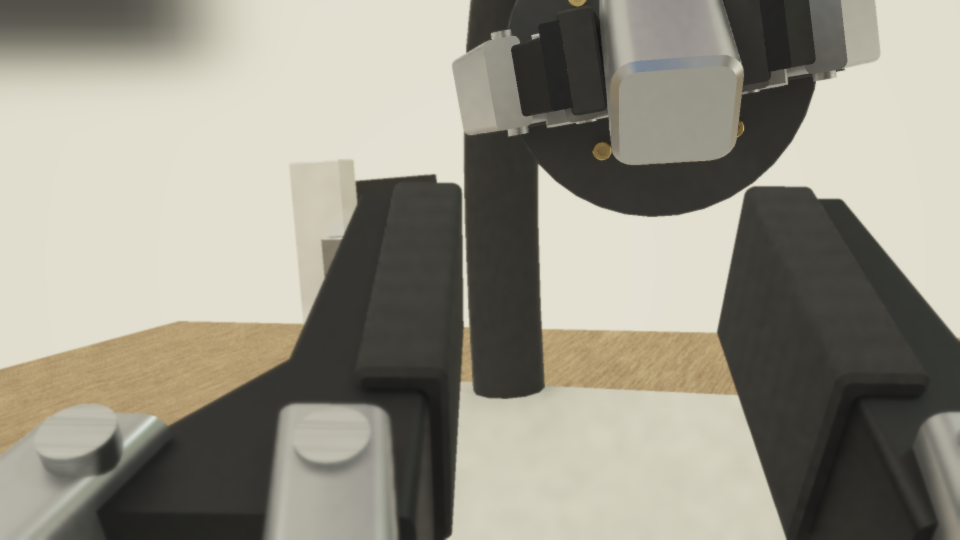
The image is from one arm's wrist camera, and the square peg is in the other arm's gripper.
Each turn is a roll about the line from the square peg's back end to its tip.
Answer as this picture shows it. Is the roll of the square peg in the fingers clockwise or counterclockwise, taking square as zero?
clockwise
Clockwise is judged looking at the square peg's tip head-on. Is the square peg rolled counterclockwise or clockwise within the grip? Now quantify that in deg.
8° clockwise
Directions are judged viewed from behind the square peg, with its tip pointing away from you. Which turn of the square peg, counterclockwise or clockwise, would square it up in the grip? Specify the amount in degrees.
8° clockwise
